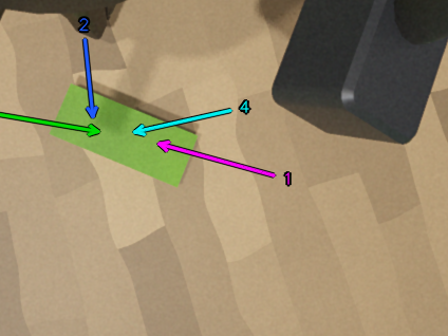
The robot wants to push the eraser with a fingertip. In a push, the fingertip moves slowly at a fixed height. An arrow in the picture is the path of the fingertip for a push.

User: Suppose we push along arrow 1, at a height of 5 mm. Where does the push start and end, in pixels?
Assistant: From (273, 175) to (159, 143)

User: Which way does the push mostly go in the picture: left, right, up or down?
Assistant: left

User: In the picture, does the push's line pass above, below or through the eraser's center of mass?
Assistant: Through it

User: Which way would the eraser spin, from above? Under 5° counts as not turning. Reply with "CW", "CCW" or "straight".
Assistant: straight
